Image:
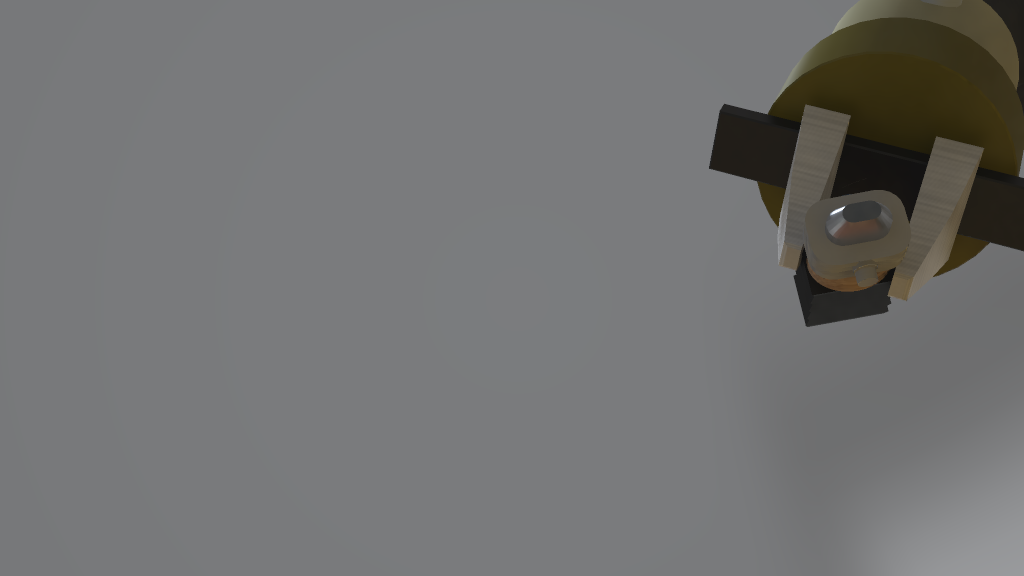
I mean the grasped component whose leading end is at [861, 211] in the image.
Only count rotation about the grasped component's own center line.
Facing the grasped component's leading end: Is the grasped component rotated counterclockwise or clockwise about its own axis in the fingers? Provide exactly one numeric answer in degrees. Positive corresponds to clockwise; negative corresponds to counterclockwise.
-29

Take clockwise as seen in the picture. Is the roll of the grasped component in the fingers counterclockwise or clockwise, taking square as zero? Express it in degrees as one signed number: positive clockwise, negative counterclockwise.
-29

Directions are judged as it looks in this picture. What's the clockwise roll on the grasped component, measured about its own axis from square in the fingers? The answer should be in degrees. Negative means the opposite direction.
-29
